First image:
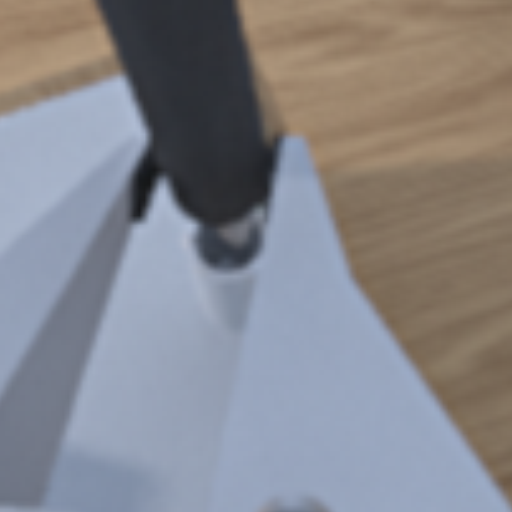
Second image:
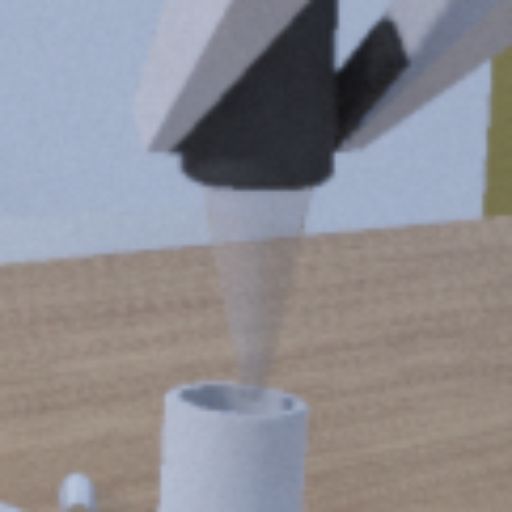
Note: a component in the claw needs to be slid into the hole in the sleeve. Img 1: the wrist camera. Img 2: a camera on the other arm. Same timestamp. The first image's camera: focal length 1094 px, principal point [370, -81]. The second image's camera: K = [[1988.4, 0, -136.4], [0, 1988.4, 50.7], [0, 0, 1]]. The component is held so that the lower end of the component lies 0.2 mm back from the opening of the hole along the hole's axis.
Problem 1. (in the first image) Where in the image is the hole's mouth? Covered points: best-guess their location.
[229, 237]
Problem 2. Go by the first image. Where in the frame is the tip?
[239, 239]
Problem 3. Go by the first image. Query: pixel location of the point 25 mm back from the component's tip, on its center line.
[221, 176]
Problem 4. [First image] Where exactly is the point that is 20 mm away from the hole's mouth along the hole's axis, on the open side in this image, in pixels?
[220, 187]
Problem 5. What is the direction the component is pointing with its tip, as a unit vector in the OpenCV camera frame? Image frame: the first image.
[0.02, 0.62, 0.79]
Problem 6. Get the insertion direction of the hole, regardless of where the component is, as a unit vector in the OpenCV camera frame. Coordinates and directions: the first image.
[-0.03, 0.62, 0.78]
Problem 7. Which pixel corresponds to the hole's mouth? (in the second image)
[236, 399]
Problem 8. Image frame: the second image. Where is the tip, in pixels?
[253, 398]
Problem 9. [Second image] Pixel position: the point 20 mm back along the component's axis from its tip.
[256, 214]
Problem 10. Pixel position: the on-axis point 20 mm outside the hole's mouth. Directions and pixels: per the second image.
[246, 215]
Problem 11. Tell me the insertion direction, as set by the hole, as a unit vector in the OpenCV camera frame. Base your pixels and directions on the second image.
[-0.04, 1.00, 0.07]
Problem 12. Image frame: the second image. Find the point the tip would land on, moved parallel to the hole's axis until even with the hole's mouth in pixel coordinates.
[253, 399]
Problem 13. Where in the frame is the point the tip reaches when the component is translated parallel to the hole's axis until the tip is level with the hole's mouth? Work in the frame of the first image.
[239, 240]
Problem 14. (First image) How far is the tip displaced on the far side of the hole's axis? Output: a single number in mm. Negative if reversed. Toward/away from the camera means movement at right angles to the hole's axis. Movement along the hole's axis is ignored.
-0.9
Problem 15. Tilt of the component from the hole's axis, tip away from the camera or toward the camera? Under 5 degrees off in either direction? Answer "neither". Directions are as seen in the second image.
neither
